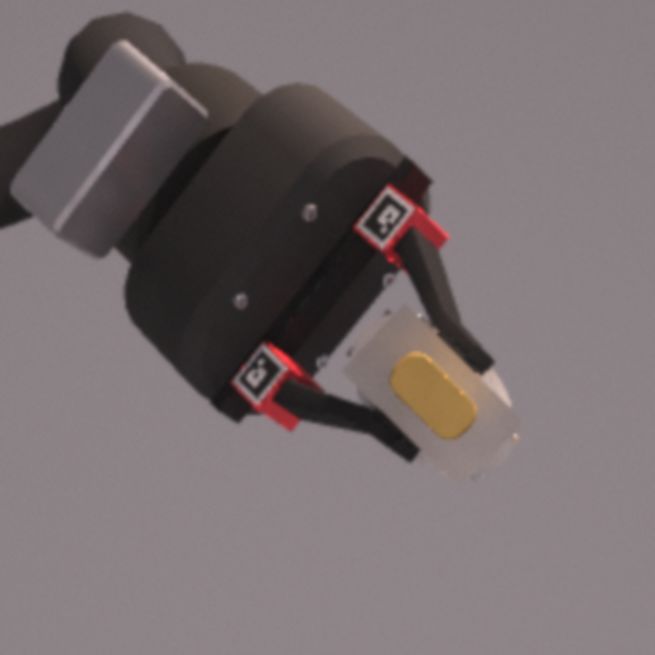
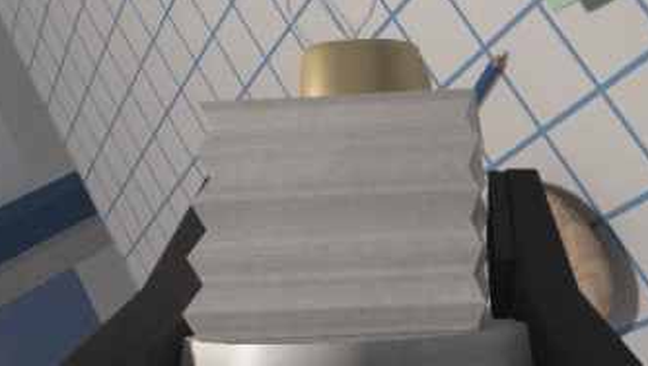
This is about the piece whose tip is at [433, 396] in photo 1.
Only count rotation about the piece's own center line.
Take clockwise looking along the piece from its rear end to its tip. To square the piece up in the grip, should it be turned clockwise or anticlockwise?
Clockwise
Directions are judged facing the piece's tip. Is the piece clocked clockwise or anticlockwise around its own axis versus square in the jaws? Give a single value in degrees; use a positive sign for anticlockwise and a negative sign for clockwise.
-4
